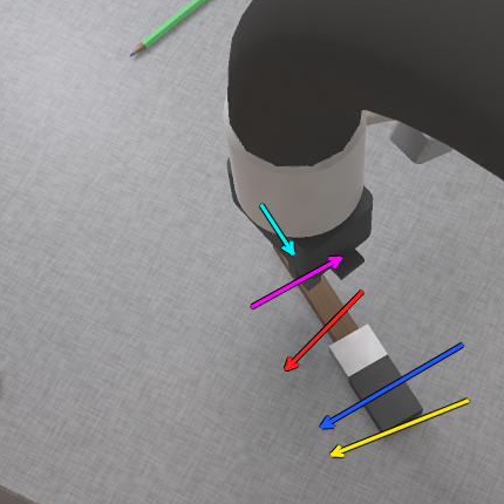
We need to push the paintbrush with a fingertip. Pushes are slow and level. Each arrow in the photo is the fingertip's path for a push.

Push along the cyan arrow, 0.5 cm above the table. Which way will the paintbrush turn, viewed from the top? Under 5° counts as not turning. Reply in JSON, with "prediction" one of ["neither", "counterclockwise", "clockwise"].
{"prediction": "neither"}
